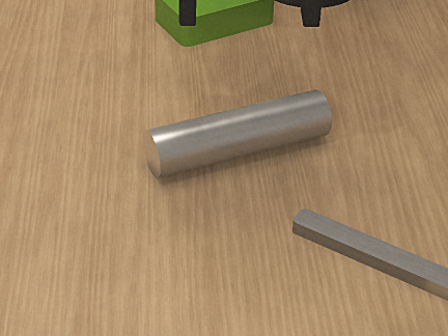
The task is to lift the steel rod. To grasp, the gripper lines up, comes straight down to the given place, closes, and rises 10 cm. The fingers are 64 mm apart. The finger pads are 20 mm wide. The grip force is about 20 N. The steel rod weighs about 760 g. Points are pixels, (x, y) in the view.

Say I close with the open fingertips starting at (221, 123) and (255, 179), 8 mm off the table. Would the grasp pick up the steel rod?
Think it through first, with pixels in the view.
Way in: clear.
The fingers overlap it by 24 mm from their tips.
Width at the pads: 33 mm
Once gripped, the pads press on it head-on.
Weight: about 760 g
Center of mass: (238, 132), 3 mm horizontally from the middle of where it's gripped
The pads can hold that.
Answer: Yes
